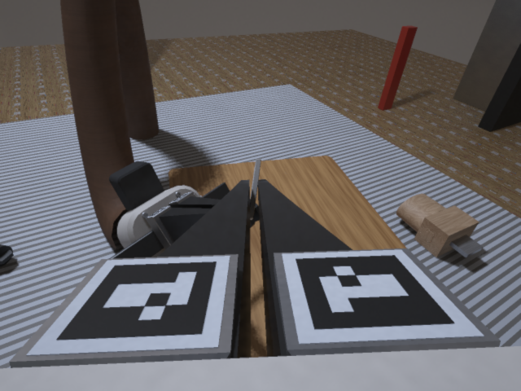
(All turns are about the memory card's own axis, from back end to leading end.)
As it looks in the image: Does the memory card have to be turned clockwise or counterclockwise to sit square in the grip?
Counterclockwise

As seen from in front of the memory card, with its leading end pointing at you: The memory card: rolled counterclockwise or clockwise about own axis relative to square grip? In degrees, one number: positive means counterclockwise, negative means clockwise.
+9.4

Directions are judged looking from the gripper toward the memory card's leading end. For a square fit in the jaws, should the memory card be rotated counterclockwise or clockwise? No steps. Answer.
Counterclockwise

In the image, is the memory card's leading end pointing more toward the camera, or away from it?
Away
